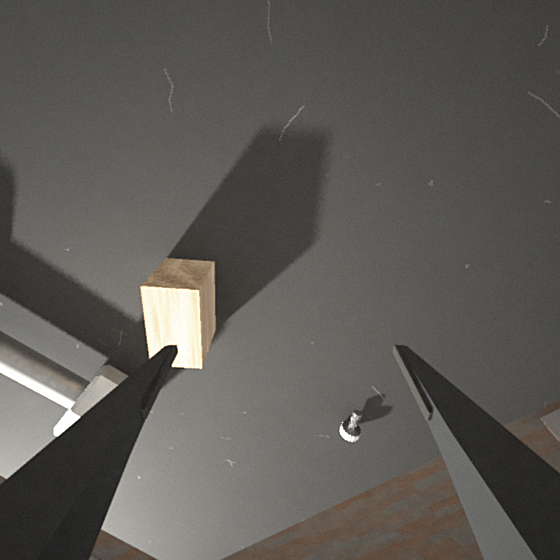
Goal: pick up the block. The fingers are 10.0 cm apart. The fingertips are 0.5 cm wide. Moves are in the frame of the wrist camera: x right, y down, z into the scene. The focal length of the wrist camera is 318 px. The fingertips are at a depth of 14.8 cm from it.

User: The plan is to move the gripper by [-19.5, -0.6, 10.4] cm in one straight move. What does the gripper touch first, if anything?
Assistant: The block
